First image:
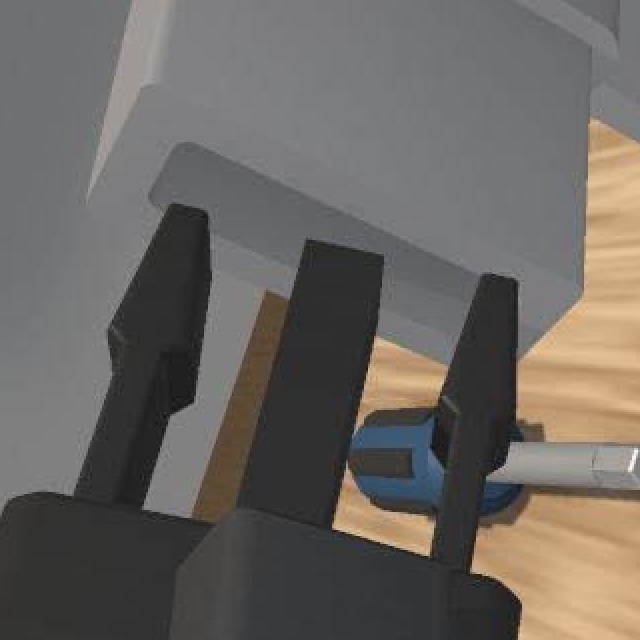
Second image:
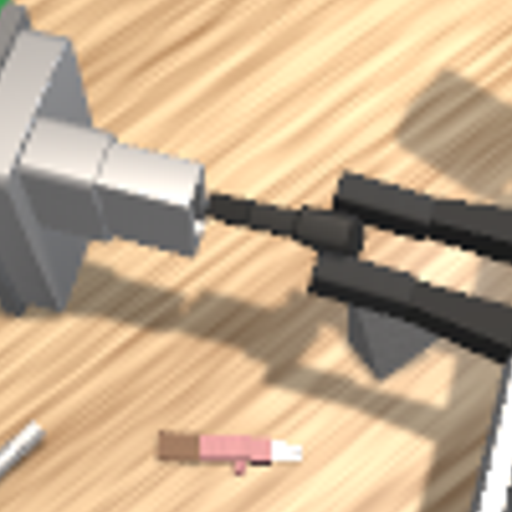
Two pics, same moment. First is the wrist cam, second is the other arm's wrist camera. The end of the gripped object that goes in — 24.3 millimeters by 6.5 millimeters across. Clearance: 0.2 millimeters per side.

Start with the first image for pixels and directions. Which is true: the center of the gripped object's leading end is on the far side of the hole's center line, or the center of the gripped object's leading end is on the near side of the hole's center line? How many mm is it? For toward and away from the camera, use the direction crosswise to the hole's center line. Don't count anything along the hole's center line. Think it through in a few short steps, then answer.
The first image: leading end at [344, 277], hole at [342, 252]
The second image: leading end at [217, 207], hole at [198, 212]
Let g be the gap along the axis, d the offset away from the first image's camera, and s the offset to the right in the first image
s ≈ 0.3 mm
In the first image it looks 1.5 mm out along the axis: 0.75 g + 0.66 d = 1.5
In the second image it looks -2.4 mm across the axis (down is positive): 1.0 d + 0.07 s = -2.4
Solving: g = 4.1 mm, d = -2.4 mm
Final answer: 2.4 mm to the near side

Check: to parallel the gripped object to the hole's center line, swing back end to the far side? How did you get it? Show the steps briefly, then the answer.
If it were straight, the gripped object would be seen about 49° from end-on
It's seen about 48° from end-on
Its back end leans 49 - 48 = 1° to the near side, so its leading end points to the far side
Final answer: yes

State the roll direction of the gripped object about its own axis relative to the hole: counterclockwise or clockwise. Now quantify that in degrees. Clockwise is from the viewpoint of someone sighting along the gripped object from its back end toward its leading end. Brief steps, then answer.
Across its leading end, its midline runs from [171, 239] to [512, 314]
Matched to the hole, that would run from [181, 192] to [491, 353]
So it's rolled about 23° counterclockwise
Final answer: 23° counterclockwise

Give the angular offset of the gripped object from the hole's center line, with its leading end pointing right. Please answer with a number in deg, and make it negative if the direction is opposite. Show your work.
Leading end at [344, 277]
10 mm back along its center line: [315, 398]
If it were straight, that would be at [328, 404]
The difference has a component of 14.1 px left
At about 16.77 px/mm, that's 14.1 / 16.77 = 0.8 mm
Its back end leans asin(0.8 / 10) = 5° that way, so its leading end points right
Final answer: 5

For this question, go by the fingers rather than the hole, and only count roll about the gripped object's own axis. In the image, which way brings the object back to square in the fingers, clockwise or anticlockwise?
clockwise

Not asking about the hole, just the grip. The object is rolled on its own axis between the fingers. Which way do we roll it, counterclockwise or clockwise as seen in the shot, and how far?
Clockwise, 23°
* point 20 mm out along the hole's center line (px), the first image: [310, 505]
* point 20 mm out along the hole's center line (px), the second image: [275, 232]
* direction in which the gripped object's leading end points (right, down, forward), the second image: [-0.95, -0.23, 0.20]
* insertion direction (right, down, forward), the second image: [-0.96, -0.26, 0.12]
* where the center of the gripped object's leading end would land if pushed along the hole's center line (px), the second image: [201, 203]
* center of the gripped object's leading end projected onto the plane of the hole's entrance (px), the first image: [350, 228]

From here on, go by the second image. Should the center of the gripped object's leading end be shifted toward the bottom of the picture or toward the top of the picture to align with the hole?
down

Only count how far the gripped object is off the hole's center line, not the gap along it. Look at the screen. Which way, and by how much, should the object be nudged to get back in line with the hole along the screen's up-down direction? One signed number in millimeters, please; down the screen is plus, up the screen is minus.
+2.4 mm
